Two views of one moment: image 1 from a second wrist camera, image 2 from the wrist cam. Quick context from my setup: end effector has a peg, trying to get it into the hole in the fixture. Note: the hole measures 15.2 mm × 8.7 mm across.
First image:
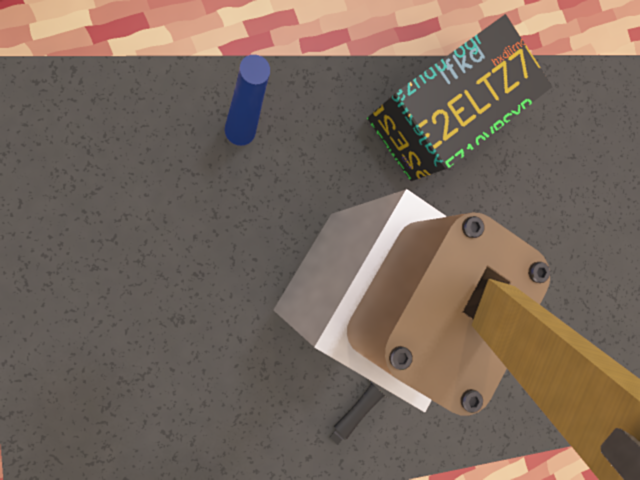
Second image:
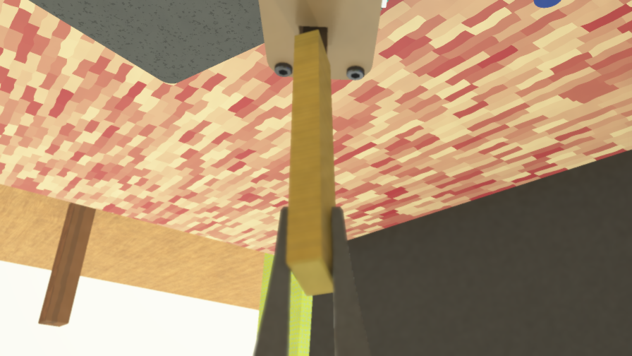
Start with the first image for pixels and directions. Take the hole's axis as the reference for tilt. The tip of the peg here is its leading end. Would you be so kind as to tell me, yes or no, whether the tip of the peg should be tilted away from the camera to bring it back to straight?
No
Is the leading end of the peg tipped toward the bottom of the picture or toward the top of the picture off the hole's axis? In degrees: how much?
15° up
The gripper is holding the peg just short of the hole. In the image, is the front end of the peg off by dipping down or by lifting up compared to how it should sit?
up
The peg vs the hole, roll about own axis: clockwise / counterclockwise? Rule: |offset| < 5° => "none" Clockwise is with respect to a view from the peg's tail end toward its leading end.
counterclockwise
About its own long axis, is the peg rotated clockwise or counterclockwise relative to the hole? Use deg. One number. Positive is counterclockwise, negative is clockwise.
17
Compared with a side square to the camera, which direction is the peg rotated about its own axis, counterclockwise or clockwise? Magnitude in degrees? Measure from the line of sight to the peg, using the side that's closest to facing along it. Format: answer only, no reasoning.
27° counterclockwise
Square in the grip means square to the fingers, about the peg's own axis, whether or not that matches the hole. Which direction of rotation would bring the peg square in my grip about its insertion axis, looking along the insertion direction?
Clockwise
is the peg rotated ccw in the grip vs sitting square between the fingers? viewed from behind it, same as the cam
yes
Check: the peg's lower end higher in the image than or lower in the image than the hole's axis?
lower
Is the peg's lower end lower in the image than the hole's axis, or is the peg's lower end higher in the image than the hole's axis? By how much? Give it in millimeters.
2.1 mm lower
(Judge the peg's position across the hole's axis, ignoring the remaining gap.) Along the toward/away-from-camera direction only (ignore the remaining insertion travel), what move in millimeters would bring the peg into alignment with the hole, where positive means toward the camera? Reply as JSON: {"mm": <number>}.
{"mm": -1.0}
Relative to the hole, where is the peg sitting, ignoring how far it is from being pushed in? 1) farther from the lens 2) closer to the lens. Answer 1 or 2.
2
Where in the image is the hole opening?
[487, 296]
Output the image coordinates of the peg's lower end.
[492, 305]
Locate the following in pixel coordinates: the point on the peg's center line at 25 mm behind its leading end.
[530, 341]
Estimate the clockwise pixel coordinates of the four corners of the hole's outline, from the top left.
[487, 266], [510, 281], [486, 327], [462, 312]
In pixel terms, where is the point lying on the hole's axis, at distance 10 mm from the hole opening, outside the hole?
[507, 300]
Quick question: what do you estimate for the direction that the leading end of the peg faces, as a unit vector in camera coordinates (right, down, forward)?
[0.00, -0.20, 0.98]
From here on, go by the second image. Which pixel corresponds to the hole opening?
[313, 42]
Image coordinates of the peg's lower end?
[312, 50]
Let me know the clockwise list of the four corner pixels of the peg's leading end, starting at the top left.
[296, 35], [317, 30], [328, 63], [309, 68]
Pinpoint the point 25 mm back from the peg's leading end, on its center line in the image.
[313, 102]
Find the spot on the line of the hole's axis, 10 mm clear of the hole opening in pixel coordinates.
[311, 68]
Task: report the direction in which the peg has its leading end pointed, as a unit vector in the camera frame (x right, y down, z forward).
[0.00, -0.74, 0.67]
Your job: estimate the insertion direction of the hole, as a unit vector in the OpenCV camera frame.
[0.06, -0.91, 0.41]
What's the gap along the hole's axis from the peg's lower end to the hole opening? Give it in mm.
4.7 mm
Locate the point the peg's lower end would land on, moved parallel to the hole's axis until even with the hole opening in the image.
[313, 38]
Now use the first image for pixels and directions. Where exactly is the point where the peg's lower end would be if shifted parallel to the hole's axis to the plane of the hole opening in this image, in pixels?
[483, 303]
